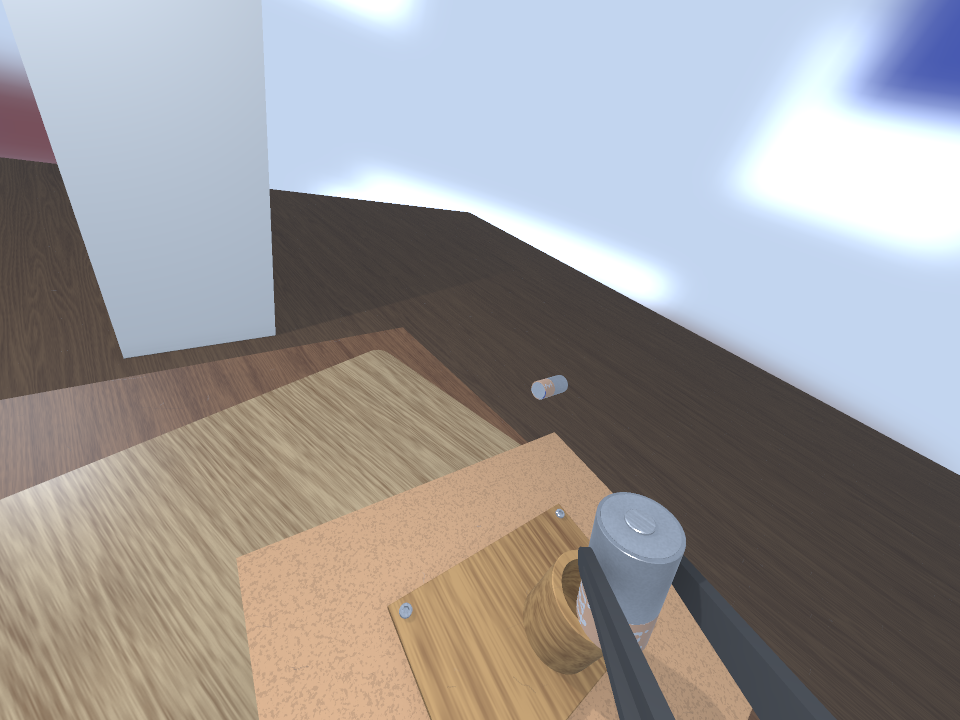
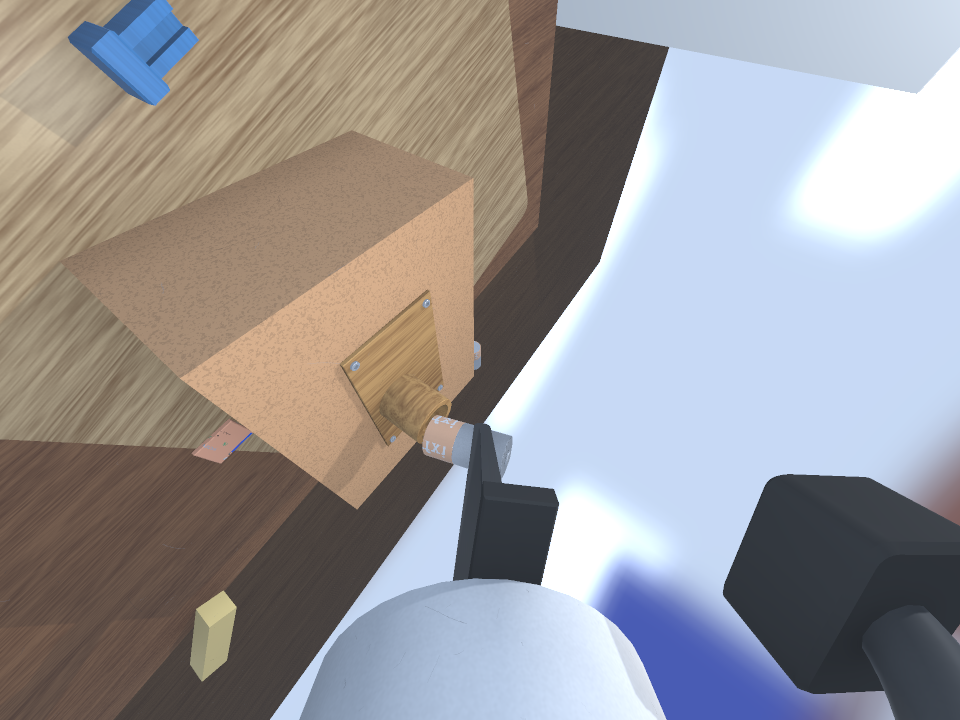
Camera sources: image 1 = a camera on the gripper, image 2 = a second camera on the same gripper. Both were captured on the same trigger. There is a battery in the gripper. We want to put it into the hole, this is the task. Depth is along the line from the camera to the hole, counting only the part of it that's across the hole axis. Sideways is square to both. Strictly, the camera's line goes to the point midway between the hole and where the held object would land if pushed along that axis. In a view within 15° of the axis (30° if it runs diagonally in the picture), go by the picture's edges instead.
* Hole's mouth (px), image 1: (592, 592)
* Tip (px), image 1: (611, 616)
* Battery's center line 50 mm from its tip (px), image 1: (639, 523)
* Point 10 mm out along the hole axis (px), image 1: (604, 581)
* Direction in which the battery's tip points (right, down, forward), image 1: [-0.01, 0.91, 0.42]
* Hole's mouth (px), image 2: (435, 421)
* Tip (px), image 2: (432, 434)
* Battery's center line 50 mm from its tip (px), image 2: (506, 457)
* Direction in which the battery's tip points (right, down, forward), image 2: [-0.93, -0.21, 0.29]
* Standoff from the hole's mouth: 5.5 mm
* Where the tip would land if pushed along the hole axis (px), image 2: (425, 430)
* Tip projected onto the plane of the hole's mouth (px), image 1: (604, 621)
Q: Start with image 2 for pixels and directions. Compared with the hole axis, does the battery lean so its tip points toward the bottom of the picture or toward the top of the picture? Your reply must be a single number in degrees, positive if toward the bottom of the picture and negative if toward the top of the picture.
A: +18
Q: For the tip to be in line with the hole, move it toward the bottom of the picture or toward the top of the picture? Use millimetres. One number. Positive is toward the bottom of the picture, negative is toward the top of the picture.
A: -7.9
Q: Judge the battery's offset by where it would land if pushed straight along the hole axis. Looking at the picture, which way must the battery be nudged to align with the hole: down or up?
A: Up
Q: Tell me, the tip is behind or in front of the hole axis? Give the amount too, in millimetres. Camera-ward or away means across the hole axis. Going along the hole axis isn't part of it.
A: In front, 6.0 mm
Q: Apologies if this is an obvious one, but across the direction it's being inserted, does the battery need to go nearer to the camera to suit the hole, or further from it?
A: further
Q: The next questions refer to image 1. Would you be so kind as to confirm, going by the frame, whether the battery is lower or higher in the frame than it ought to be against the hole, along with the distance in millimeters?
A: Lower, 9.4 mm
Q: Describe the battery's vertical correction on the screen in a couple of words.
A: Move it up
